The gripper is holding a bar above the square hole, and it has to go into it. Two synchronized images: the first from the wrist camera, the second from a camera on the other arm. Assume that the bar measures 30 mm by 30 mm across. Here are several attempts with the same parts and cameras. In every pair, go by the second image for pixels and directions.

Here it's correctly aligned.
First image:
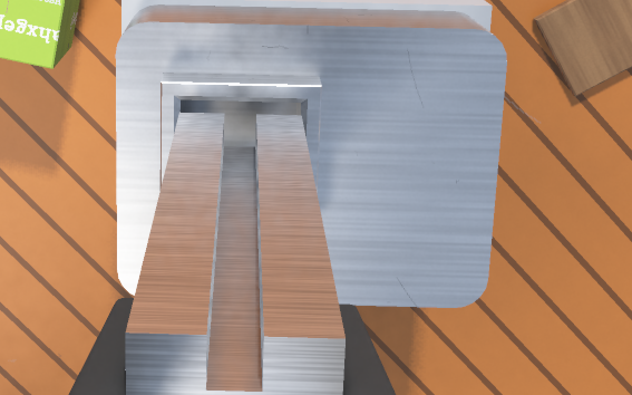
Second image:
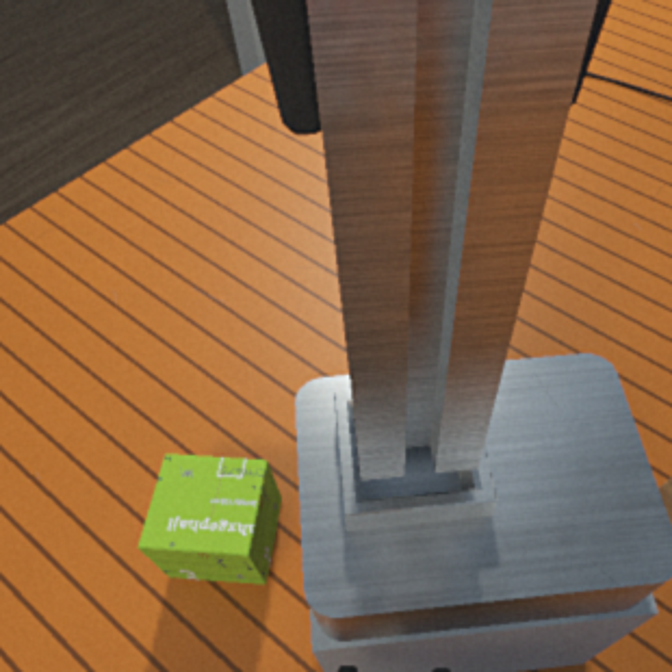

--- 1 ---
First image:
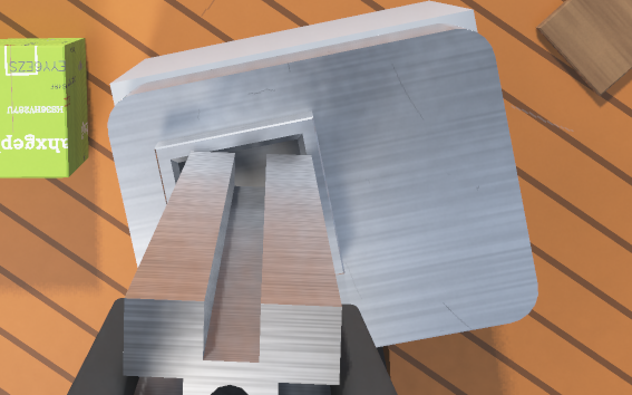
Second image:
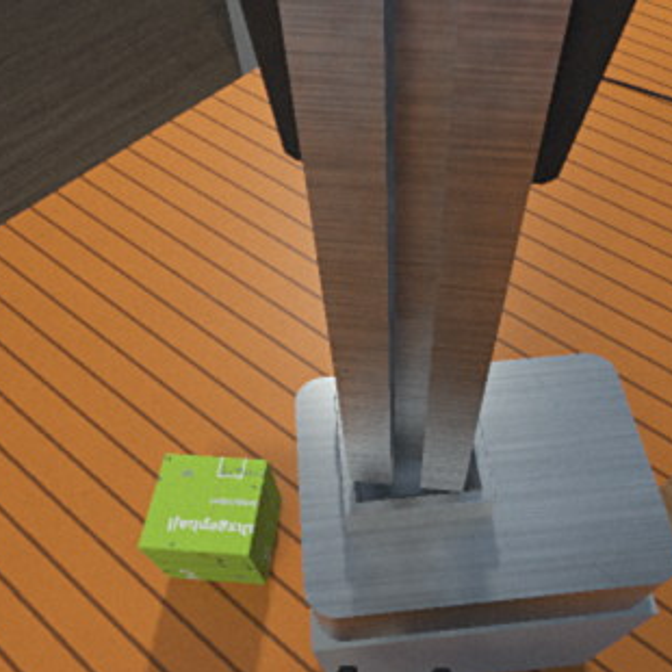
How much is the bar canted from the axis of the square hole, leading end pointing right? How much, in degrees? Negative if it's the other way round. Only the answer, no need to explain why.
0.0

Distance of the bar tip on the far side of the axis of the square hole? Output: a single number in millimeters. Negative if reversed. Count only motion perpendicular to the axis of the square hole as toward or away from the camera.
0

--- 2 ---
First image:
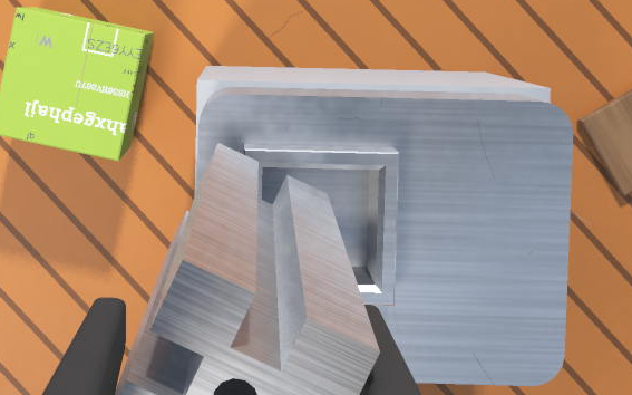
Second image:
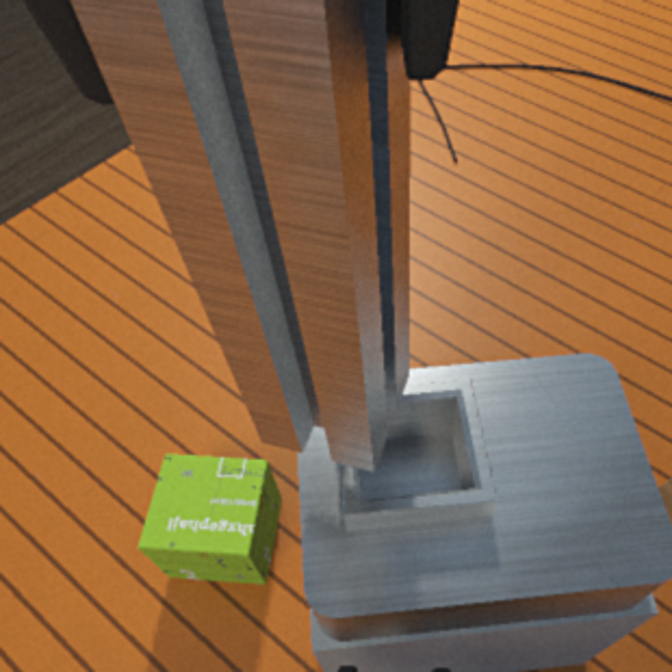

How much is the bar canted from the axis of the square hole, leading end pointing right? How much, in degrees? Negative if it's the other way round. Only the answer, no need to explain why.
1.1

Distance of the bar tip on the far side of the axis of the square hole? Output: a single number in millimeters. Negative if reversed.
3

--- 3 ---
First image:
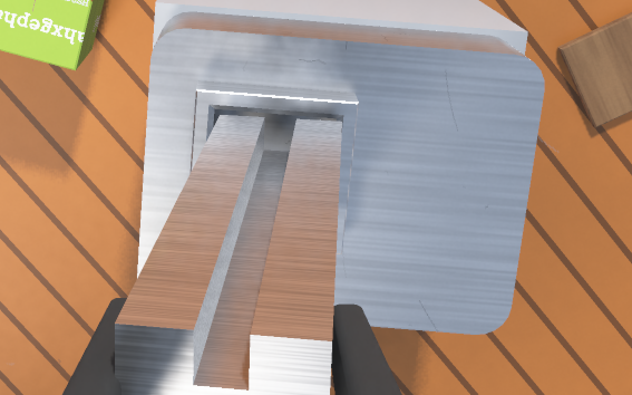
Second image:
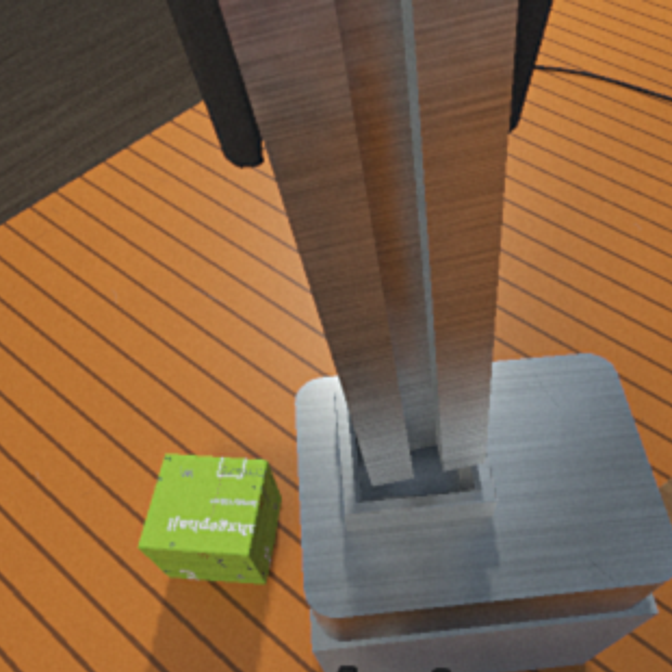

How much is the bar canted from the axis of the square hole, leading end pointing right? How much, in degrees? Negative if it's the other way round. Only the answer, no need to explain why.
6.1

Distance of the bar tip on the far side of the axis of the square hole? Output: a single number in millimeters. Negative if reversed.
2

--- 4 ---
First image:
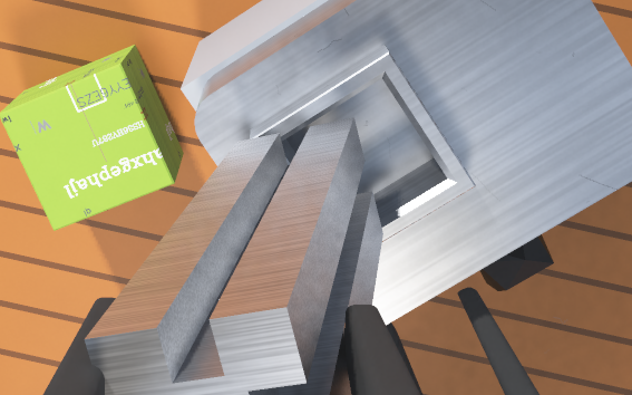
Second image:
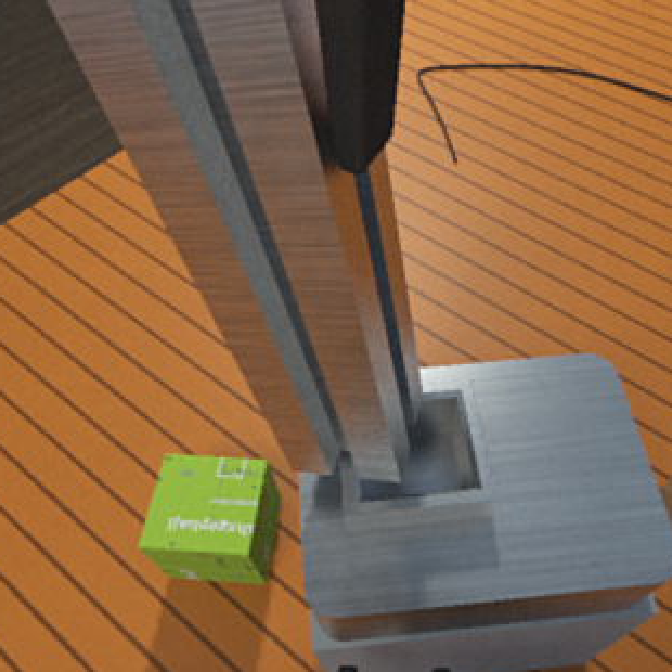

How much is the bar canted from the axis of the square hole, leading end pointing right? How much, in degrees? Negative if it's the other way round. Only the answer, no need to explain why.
8.3

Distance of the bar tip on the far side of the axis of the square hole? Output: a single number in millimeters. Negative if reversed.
2
